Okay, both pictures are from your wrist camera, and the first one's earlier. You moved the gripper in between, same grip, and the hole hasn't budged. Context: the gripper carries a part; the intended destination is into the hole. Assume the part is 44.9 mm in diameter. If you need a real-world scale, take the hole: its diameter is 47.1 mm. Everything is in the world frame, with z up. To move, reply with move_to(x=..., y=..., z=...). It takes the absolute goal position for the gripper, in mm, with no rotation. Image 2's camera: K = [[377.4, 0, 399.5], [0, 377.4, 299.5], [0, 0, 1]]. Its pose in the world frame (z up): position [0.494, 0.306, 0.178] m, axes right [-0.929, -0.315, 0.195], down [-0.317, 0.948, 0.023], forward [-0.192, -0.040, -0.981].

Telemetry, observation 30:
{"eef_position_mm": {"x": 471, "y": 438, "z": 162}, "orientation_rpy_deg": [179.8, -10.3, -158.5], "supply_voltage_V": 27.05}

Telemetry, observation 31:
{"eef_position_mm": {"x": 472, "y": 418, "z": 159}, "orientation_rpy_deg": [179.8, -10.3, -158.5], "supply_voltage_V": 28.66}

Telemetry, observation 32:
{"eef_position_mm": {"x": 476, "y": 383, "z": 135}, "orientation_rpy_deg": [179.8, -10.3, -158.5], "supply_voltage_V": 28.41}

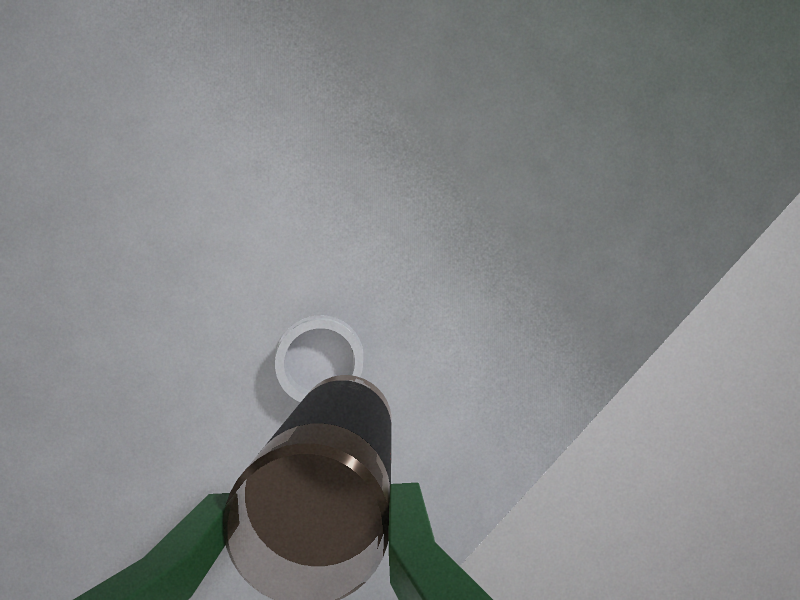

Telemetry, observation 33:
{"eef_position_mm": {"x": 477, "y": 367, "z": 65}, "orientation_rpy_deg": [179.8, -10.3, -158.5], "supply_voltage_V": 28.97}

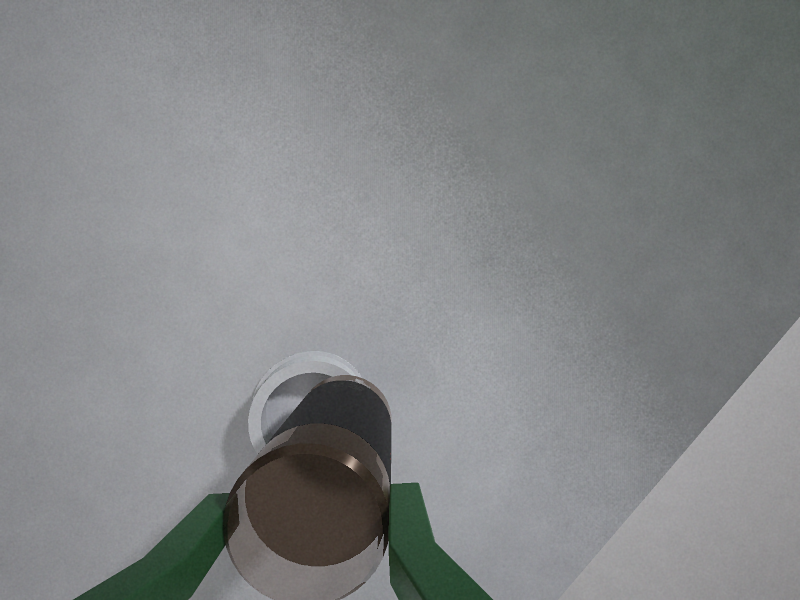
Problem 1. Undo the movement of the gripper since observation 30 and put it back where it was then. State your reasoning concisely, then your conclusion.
Now at {"x": 477, "y": 367, "z": 65}
Move by {"x": -6, "y": 71, "z": 97}
x: 477 - 6 = 471
y: 367 + 71 = 438
z: 65 + 97 = 162
Answer: move_to(x=471, y=438, z=162)
